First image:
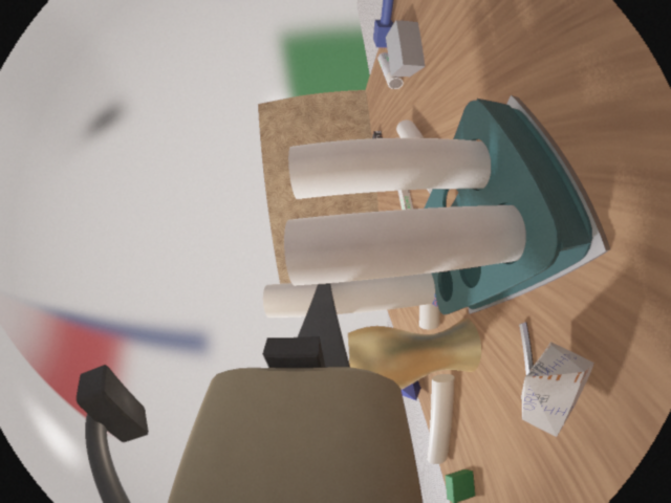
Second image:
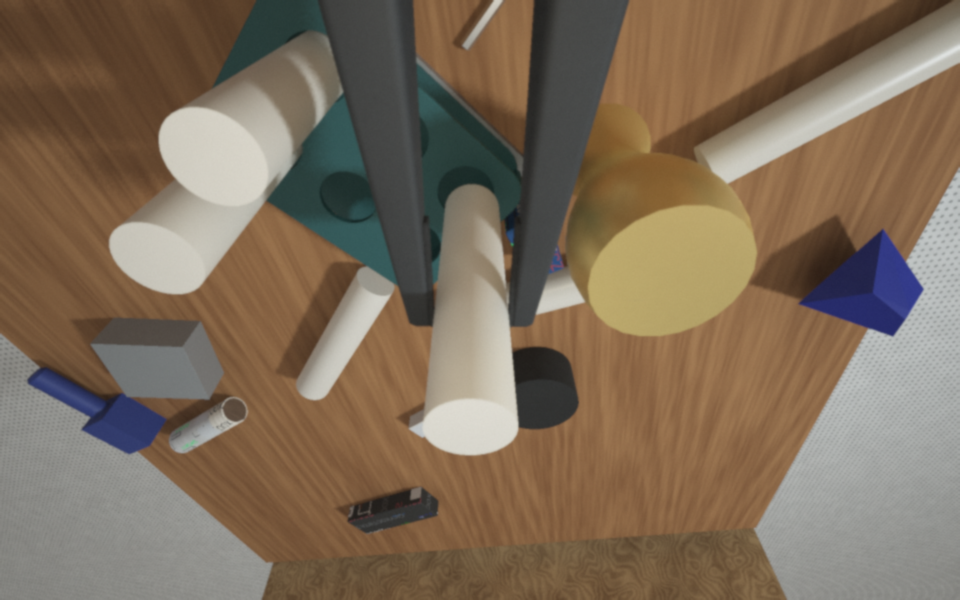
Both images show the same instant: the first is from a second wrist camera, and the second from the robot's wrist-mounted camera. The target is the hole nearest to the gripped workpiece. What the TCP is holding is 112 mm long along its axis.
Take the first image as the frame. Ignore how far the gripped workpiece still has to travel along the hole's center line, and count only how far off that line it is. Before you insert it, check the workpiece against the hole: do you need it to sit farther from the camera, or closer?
Closer
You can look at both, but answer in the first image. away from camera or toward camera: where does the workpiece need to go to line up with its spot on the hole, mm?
toward camera, 3.2 mm
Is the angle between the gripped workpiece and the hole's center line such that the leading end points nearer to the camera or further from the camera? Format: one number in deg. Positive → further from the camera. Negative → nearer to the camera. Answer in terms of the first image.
0
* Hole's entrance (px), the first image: (444, 283)
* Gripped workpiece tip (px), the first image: (428, 287)
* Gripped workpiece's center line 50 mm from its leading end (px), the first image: (358, 295)
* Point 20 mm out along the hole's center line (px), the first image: (418, 286)
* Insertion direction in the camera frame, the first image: [0.99, -0.09, -0.05]
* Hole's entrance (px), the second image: (465, 193)
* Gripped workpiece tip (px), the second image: (472, 209)
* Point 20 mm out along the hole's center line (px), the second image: (465, 214)
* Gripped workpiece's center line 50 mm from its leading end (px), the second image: (471, 277)
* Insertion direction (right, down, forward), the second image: [-0.01, -0.64, 0.77]
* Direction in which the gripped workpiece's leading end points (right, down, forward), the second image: [-0.01, -0.64, 0.77]
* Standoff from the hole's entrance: 11.5 mm
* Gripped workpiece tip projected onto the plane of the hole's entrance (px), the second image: (472, 197)
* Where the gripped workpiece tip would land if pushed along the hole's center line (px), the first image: (443, 285)
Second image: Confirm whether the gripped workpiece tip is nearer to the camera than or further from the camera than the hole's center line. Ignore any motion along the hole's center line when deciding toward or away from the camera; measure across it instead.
Further
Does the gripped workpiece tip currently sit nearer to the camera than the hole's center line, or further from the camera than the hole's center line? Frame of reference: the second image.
Further
